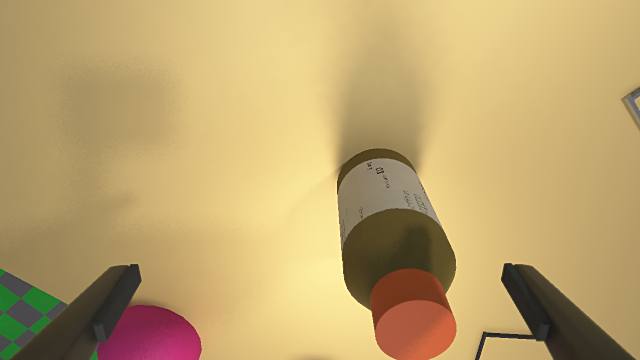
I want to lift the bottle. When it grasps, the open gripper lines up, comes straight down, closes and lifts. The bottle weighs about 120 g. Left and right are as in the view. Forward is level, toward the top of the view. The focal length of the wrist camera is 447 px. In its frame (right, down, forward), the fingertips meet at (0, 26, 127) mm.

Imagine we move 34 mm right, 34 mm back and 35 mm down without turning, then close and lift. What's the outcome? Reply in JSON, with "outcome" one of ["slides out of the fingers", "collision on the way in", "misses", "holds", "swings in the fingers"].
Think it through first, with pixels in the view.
Open fingertips: (275, 287) and (540, 286)
Their height above the table: 93 mm
Way in: clear.
The fingers overlap it by 23 mm from their tips.
Width at the pads: 31 mm
Once gripped, the pads press on it about 30° from head-on.
Weight: about 120 g
Center of mass: (389, 231), 1 mm horizontally from the middle of where it's gripped
The pads can hold that.
Answer: {"outcome": "holds"}
